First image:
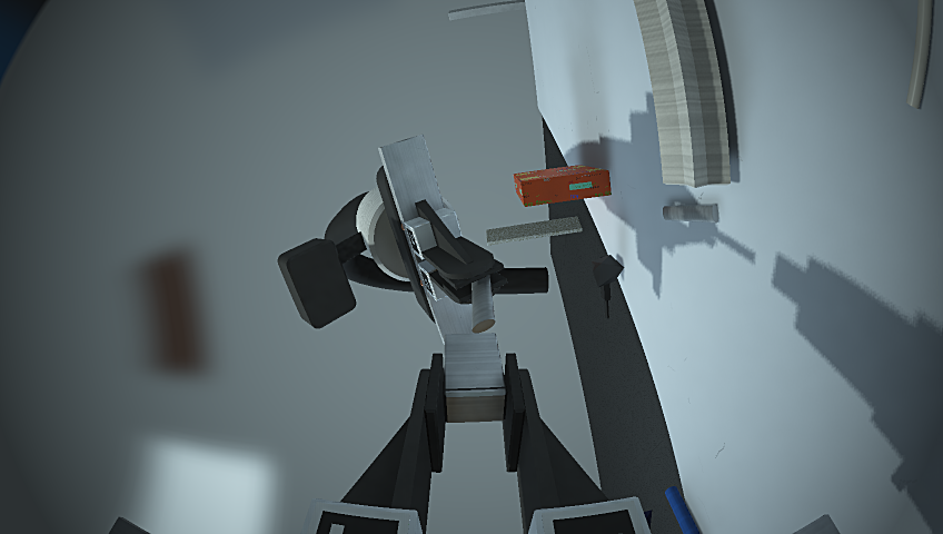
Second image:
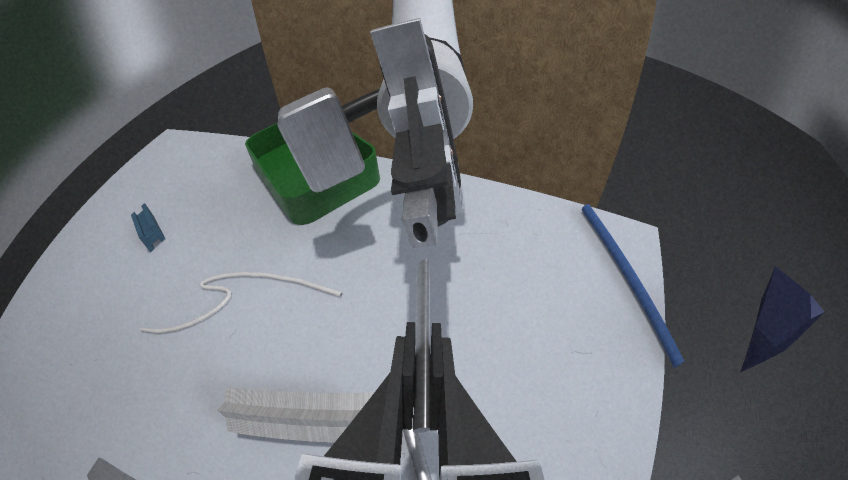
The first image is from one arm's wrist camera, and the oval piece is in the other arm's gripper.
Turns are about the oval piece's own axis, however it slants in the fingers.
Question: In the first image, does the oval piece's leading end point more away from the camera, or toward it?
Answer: toward
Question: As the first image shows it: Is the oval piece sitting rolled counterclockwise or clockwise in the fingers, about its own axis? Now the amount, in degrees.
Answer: 16.4° counterclockwise
